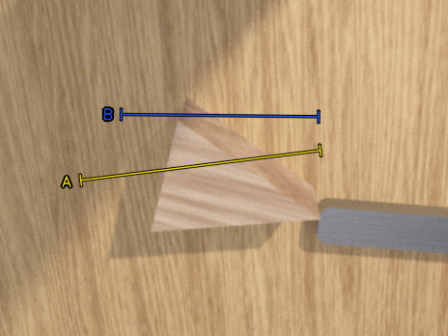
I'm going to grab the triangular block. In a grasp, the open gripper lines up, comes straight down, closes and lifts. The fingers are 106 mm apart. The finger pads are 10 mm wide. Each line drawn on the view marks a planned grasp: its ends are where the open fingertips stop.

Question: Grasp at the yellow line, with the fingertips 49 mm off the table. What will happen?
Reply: The fingers miss it, and close on air.
